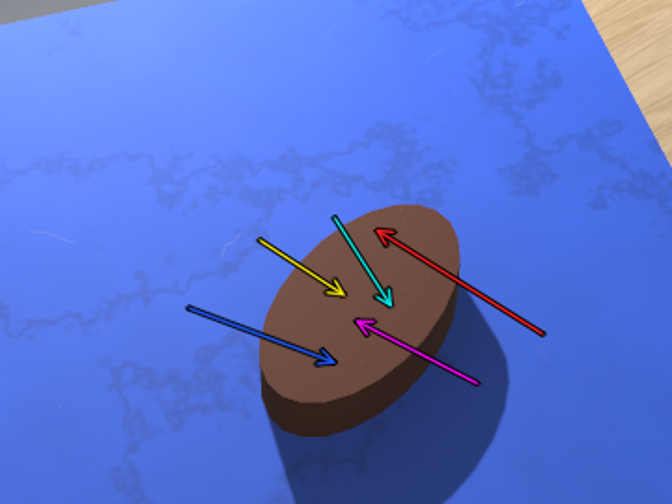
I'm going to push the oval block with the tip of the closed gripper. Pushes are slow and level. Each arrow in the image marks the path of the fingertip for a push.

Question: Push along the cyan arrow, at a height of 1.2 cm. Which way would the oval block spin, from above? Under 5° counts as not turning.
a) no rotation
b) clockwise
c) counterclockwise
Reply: b

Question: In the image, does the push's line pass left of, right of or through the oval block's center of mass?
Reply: Right of it

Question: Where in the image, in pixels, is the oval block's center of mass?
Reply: (361, 317)

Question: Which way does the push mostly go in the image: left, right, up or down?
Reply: down
